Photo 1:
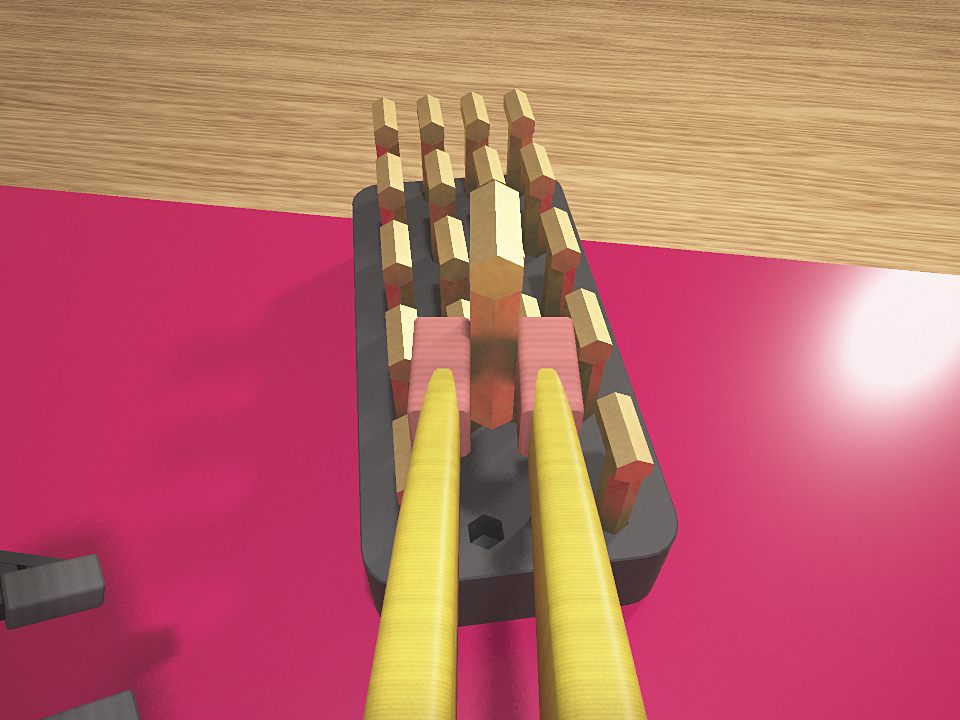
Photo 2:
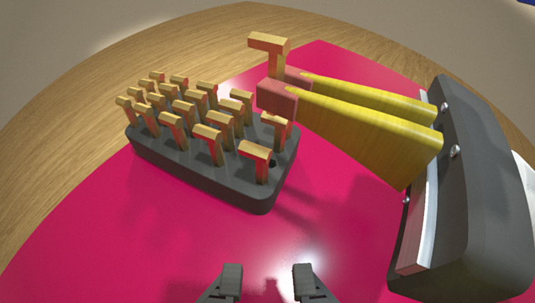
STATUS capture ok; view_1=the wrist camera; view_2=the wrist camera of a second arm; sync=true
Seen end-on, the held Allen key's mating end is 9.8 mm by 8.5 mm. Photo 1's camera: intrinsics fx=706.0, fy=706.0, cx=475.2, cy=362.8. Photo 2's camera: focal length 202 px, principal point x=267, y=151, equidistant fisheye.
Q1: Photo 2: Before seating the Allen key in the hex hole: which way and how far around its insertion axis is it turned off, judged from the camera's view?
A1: clockwise 7.4°
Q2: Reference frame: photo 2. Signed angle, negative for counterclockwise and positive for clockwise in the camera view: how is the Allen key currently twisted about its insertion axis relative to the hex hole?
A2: 7.4°
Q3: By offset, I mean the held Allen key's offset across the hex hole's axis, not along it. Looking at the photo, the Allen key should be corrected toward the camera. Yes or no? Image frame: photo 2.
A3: Yes
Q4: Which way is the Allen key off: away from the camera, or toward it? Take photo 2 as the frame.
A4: away
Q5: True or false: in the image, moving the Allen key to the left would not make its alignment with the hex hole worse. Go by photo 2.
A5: False
